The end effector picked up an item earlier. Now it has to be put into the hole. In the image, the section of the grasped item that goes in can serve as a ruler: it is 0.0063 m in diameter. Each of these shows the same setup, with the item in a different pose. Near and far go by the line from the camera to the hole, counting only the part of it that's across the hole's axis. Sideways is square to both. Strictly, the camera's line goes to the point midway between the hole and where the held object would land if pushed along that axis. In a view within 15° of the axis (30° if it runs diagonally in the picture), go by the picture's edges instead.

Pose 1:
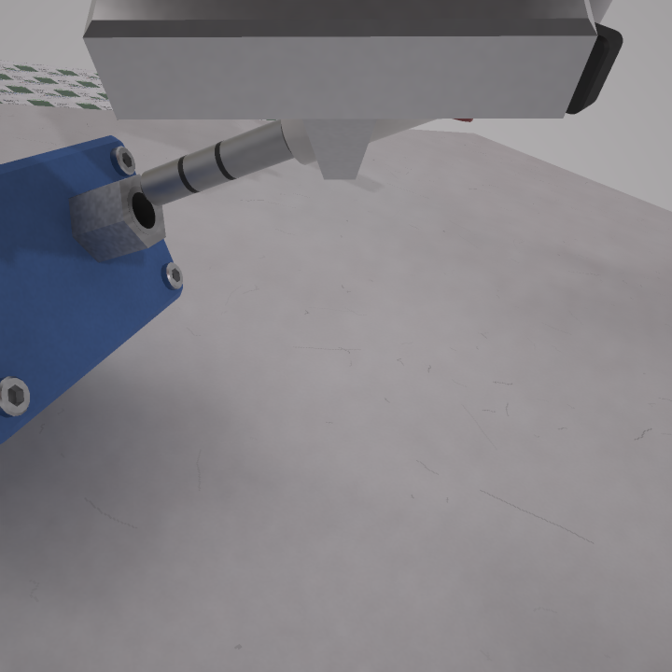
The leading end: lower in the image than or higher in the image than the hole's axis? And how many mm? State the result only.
3.0 mm higher
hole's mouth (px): (143, 210)

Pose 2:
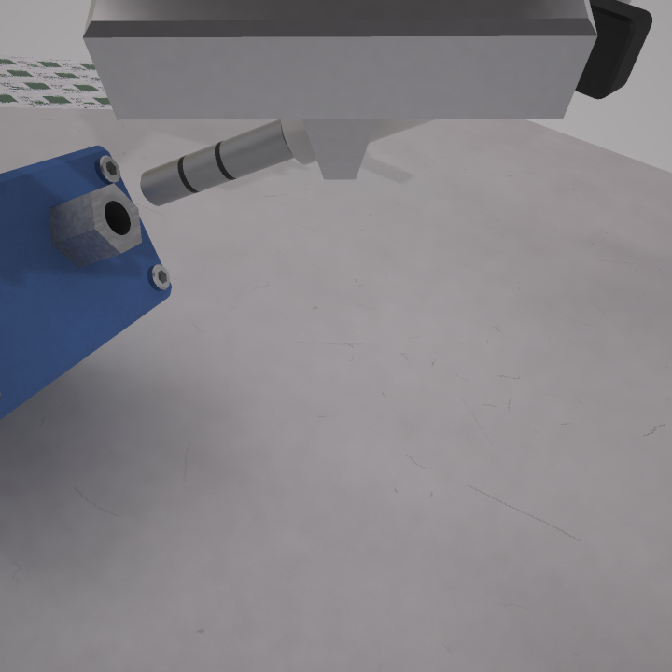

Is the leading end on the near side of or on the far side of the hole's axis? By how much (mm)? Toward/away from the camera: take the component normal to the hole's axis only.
2.3 mm to the near side

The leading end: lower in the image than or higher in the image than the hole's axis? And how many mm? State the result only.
2.7 mm higher
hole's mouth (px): (117, 218)

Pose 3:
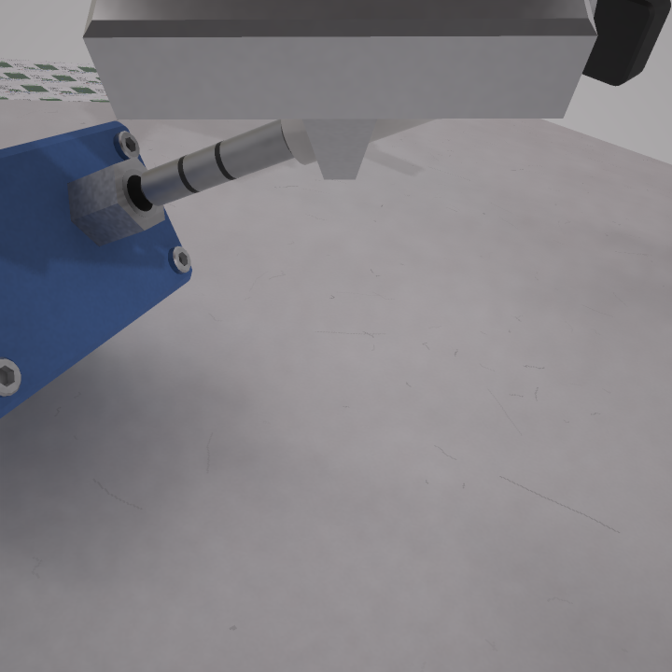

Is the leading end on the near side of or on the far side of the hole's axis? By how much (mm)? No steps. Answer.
0.0 mm

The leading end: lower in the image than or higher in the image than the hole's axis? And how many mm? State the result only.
0.0 mm
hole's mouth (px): (140, 193)

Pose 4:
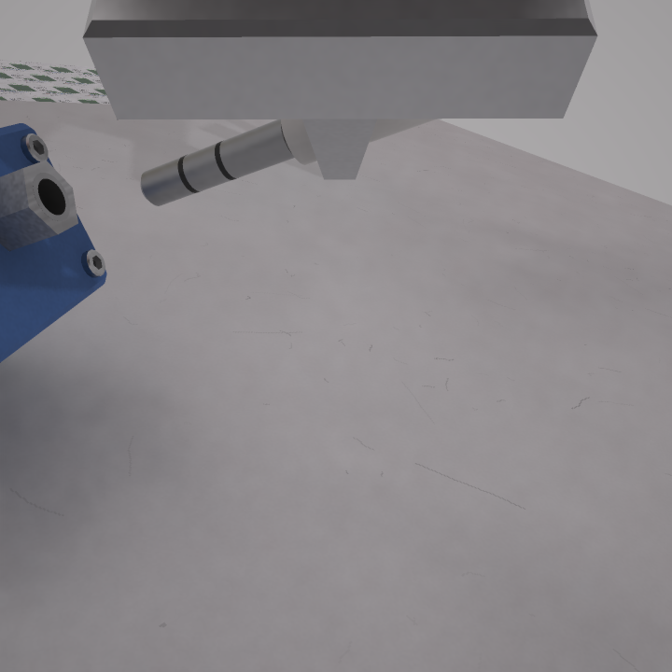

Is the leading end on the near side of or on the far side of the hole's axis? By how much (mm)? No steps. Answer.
3.8 mm to the far side

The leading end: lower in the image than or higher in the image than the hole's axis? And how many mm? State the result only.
4.4 mm lower
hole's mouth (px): (51, 197)

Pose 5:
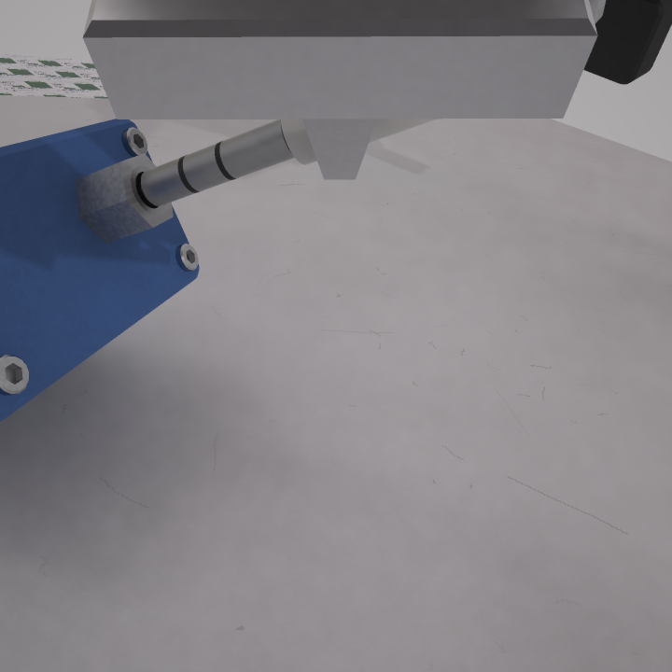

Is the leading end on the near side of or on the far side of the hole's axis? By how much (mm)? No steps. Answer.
0.0 mm

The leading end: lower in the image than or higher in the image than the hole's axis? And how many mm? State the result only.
0.0 mm
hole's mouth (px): (148, 190)

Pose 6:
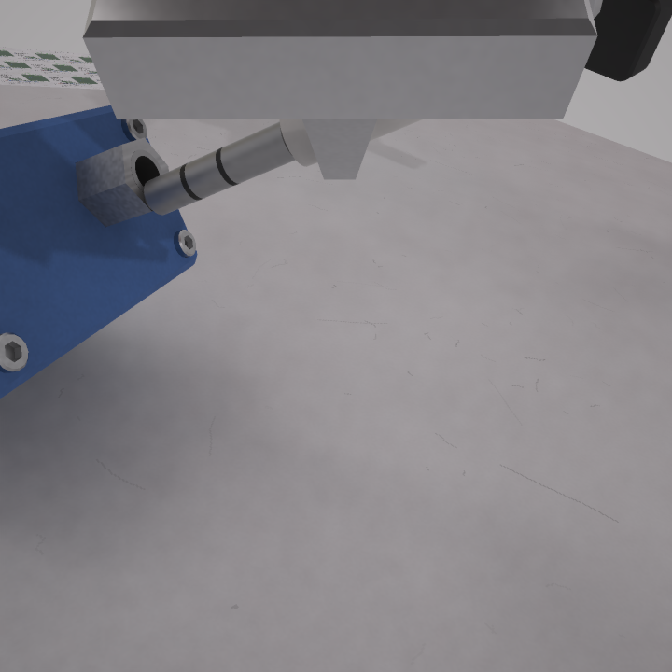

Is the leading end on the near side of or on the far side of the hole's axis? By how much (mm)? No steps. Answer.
2.0 mm to the near side

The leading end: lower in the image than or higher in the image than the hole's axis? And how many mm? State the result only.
4.3 mm lower
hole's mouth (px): (148, 174)

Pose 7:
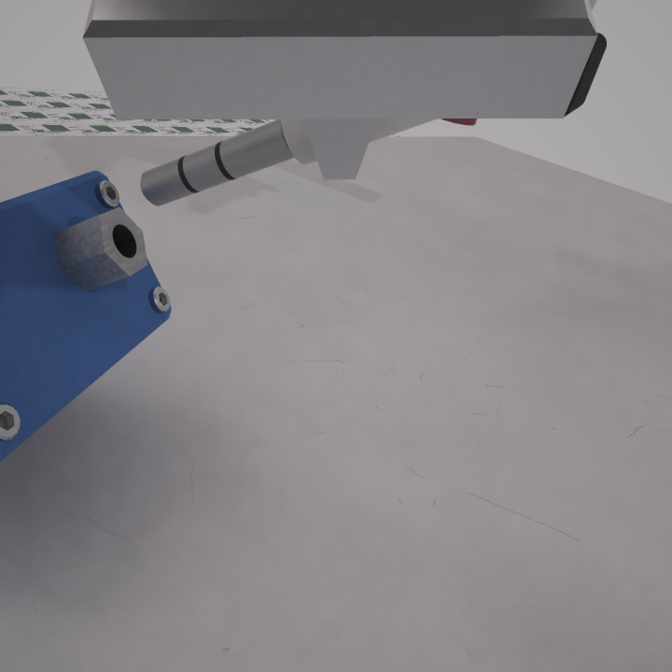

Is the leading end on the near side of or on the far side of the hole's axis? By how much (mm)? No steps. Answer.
2.7 mm to the near side

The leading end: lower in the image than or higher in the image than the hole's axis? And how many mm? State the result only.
6.9 mm higher
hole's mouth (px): (124, 241)

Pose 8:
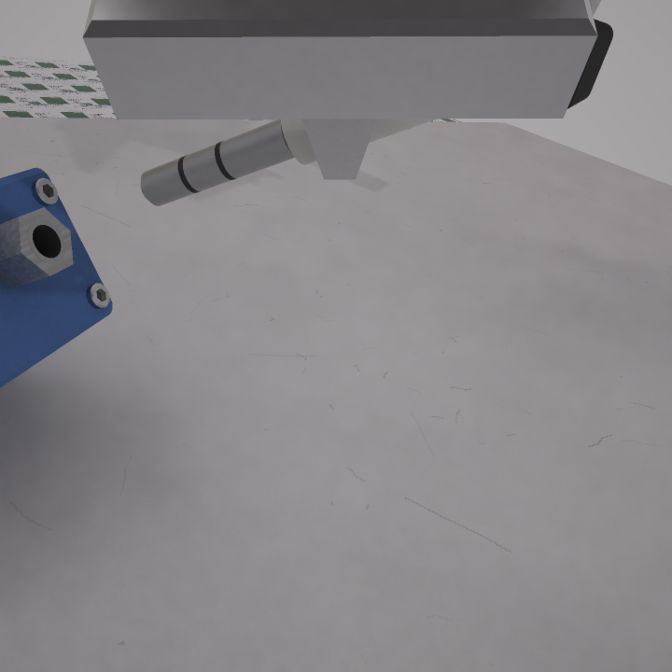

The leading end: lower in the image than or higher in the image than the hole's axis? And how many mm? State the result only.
2.3 mm higher
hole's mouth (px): (46, 241)
